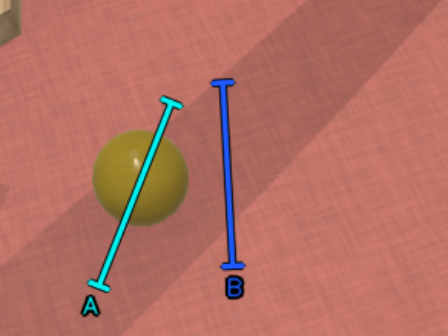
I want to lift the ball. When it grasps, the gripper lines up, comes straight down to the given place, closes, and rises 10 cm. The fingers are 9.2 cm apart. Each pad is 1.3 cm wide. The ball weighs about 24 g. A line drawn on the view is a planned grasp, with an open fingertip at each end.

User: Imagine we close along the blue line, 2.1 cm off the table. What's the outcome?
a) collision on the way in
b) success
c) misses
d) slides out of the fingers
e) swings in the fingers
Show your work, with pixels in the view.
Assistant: Open fingertips: (222, 82) and (232, 266)
Way in: clear.
Between the pads: nothing. They close 1.1 cm to the side of it.
Answer: c
